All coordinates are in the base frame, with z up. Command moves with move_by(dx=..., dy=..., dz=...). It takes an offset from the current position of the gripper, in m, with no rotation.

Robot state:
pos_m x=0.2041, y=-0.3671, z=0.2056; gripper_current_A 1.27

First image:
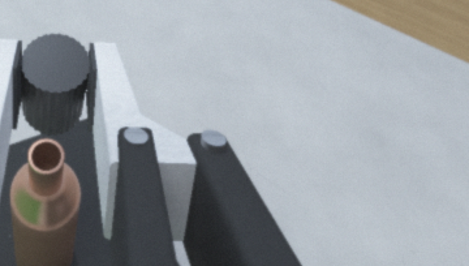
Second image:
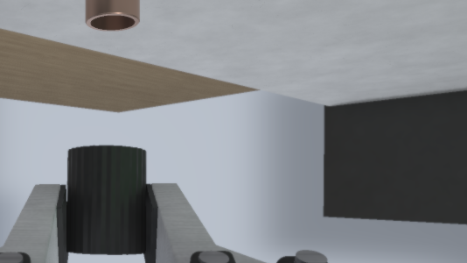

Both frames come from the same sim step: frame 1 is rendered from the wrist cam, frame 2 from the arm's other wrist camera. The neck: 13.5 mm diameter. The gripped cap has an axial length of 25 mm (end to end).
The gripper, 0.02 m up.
move_by(dx=0.0000, dy=0.0000, dz=0.0200)
